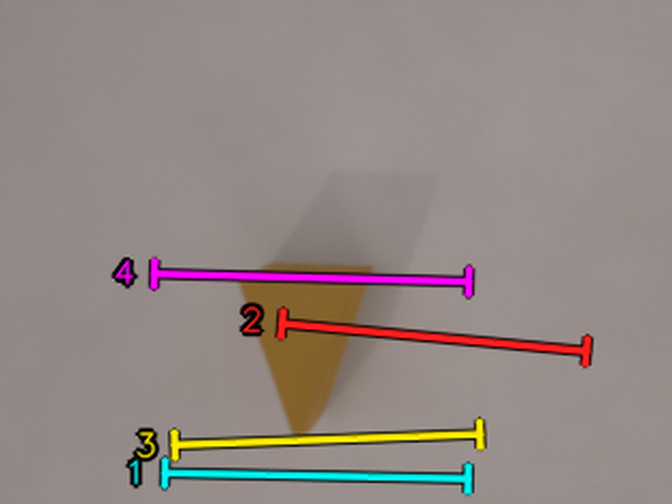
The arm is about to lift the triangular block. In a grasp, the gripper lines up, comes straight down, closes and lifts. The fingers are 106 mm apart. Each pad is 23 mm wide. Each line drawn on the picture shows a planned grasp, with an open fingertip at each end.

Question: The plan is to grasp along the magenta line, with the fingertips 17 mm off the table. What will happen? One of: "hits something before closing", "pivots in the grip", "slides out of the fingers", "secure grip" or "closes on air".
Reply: secure grip
